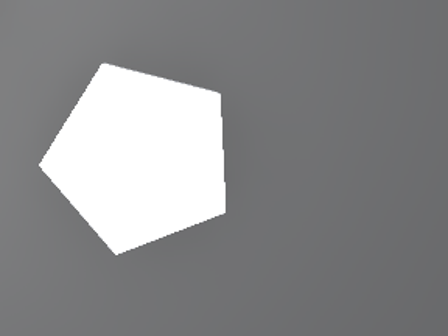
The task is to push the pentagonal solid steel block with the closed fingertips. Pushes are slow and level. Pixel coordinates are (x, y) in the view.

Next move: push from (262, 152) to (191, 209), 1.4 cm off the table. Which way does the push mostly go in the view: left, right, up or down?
left

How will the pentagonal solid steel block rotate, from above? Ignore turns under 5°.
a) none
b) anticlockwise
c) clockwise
c
